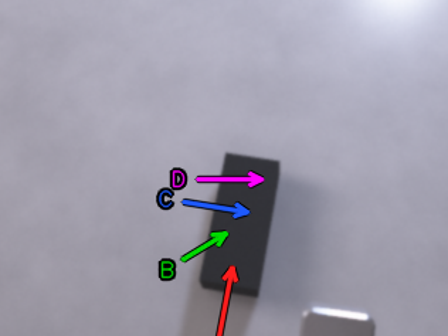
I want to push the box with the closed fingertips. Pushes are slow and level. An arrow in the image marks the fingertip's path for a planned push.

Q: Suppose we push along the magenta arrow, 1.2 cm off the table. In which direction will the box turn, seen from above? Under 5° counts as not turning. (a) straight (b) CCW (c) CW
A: c
